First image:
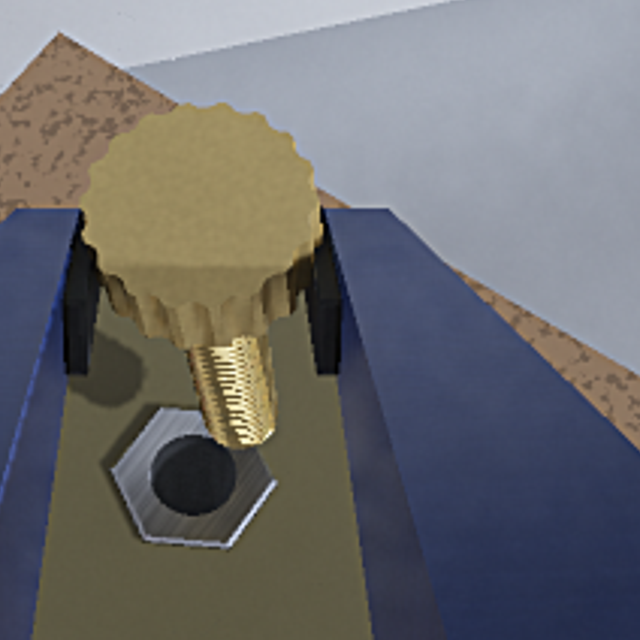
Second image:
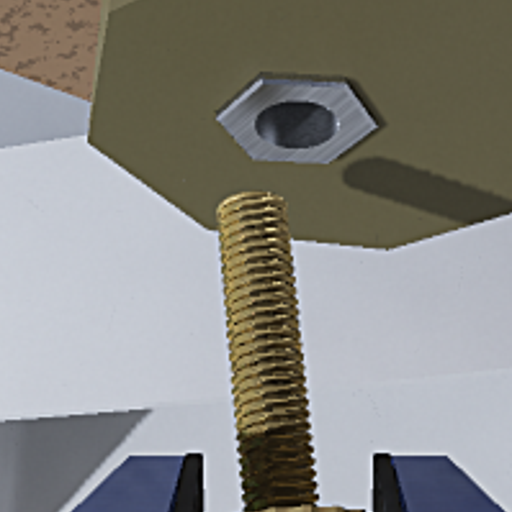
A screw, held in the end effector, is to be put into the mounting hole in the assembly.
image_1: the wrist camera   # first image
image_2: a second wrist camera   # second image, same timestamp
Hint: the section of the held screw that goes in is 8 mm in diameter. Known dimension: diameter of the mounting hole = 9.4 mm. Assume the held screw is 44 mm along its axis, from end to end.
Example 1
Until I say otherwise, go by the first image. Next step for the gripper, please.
Swing the screw's tail end 6° to the right and 3° nearer to the camera, pivoting on its tip. Shift the screw 4.9 mm to the left and 4.1 mm nearer to the camera. Then guide it straight in.
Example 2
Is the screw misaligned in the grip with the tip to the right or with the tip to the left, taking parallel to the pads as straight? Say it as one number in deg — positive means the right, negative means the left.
+6
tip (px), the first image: (241, 415)
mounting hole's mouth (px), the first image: (193, 474)
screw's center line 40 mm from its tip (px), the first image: (203, 228)
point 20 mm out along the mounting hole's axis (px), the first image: (192, 412)
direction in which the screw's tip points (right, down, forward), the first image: [0.10, 0.63, 0.77]
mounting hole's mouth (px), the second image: (296, 125)
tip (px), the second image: (251, 207)
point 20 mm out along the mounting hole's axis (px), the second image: (297, 283)
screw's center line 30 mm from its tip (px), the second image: (277, 466)
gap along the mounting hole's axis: 8.3 mm
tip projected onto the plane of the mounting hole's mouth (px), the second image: (252, 144)
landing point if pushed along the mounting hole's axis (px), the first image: (239, 441)
